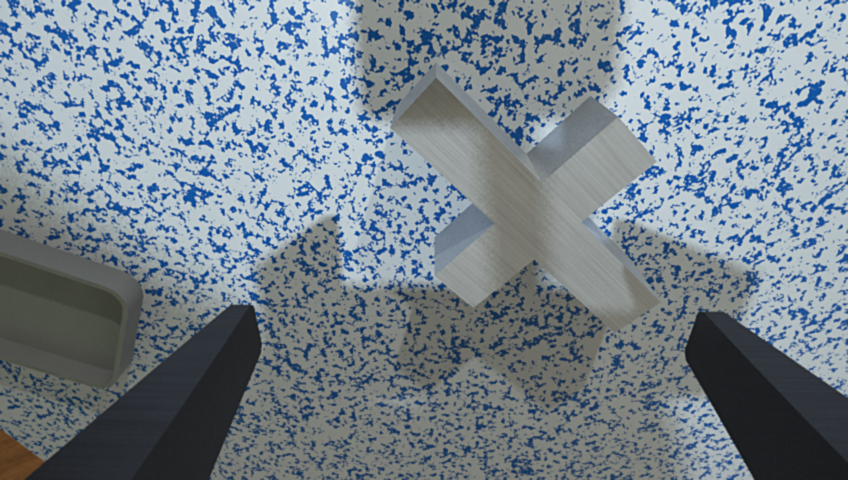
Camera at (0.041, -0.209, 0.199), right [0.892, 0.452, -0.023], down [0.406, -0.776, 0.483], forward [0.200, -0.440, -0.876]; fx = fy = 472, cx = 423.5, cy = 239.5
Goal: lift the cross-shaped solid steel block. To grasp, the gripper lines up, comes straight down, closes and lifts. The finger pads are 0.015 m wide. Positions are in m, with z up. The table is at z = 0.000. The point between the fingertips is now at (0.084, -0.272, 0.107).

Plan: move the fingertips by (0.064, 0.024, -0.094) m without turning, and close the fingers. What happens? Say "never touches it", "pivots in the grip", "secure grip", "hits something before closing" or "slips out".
hits something before closing

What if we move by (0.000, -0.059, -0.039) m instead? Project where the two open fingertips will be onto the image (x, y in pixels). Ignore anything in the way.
(245, 368) and (529, 373)

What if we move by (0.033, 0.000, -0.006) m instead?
(380, 355) and (774, 361)
